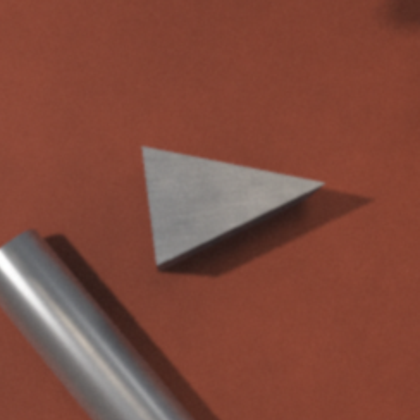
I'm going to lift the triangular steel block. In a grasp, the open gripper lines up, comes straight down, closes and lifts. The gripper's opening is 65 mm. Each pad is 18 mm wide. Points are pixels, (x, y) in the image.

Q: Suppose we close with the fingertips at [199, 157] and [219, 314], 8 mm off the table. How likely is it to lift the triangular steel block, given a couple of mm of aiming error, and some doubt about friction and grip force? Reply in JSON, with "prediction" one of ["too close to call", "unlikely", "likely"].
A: {"prediction": "likely"}
